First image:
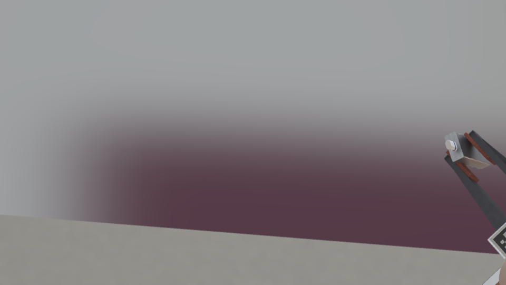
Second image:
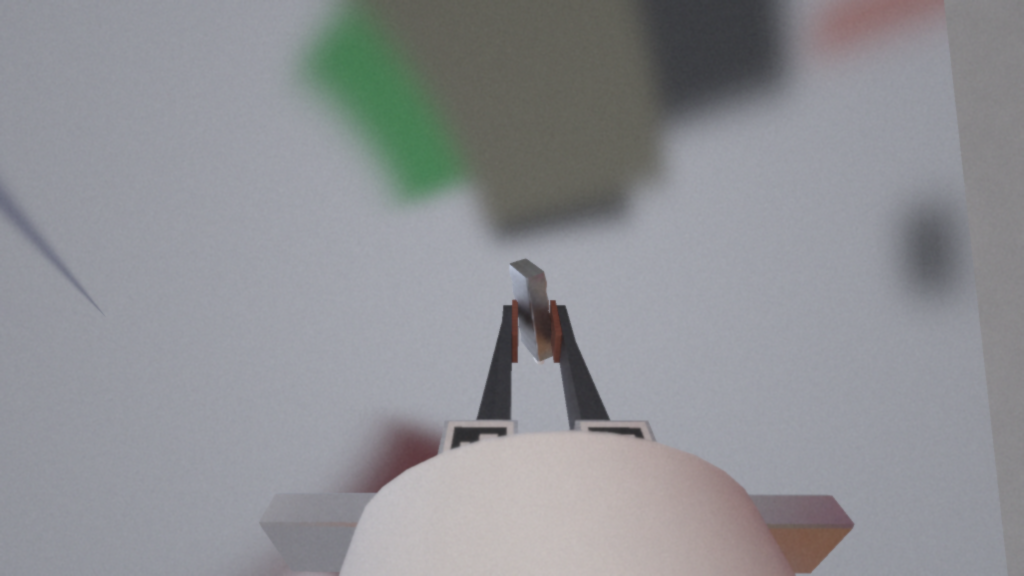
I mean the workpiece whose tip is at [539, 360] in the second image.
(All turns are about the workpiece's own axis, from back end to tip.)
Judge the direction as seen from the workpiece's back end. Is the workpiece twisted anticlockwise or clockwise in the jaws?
Anticlockwise

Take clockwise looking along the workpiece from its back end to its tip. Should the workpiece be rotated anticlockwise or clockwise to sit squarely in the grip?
Clockwise

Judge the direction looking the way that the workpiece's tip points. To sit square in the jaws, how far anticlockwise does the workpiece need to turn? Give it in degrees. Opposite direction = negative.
-24

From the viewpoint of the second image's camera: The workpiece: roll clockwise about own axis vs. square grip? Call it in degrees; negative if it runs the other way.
-24
